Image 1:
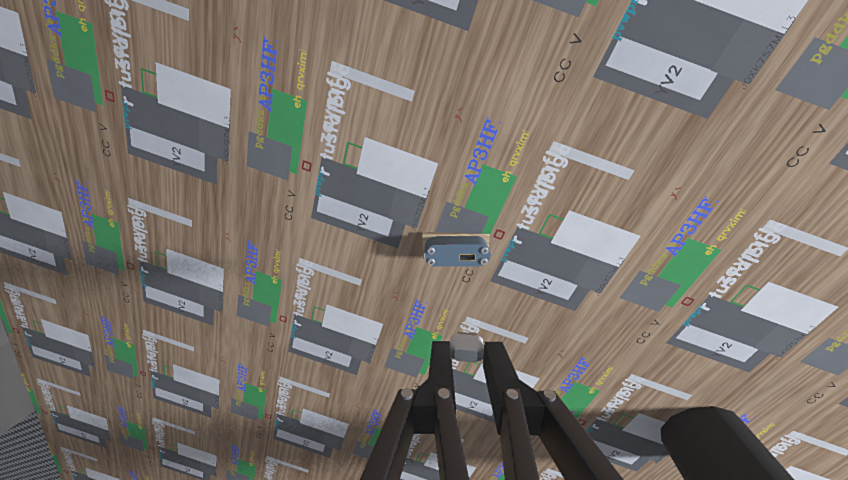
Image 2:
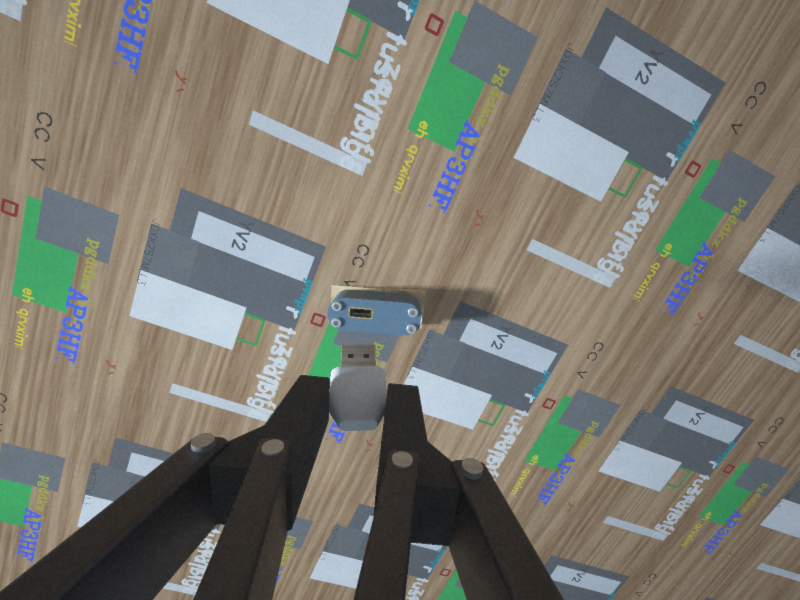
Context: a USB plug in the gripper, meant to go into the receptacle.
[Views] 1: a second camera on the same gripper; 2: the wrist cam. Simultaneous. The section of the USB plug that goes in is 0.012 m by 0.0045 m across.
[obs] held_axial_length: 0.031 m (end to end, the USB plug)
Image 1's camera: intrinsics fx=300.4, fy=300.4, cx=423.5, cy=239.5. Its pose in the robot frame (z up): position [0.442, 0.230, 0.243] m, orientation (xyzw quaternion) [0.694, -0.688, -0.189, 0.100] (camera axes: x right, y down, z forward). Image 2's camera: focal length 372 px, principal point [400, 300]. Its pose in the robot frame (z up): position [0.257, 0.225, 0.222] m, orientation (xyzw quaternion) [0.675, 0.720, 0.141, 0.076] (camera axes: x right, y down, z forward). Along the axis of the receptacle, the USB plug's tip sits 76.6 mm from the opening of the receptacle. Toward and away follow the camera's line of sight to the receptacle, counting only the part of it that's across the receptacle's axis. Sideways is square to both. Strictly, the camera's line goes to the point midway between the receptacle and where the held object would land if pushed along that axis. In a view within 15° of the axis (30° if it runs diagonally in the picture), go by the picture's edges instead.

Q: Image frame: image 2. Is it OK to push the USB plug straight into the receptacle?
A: Not yet. Swing the USB plug's back end 14 deg left and 20 deg closer to the camera, pivoting on its tip. Shift the USB plug 4.3 mm left and 16.1 mm farther from the camera. Then slide it straight in.
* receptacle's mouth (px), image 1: [467, 257]
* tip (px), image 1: [467, 335]
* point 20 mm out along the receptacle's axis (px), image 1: [470, 269]
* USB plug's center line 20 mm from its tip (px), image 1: [466, 347]
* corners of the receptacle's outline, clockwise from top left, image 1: [459, 254], [475, 254], [474, 260], [459, 260]
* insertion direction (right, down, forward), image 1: [0.01, -0.40, 0.92]
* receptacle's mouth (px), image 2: [360, 313]
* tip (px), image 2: [358, 348]
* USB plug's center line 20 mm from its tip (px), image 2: [358, 394]
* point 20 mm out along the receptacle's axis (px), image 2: [355, 325]
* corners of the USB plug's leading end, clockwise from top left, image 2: [341, 343], [375, 343], [374, 352], [341, 352]
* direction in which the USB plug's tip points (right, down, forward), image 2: [-0.09, -0.65, 0.75]
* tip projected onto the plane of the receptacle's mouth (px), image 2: [376, 290]
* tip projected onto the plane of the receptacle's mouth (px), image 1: [456, 272]
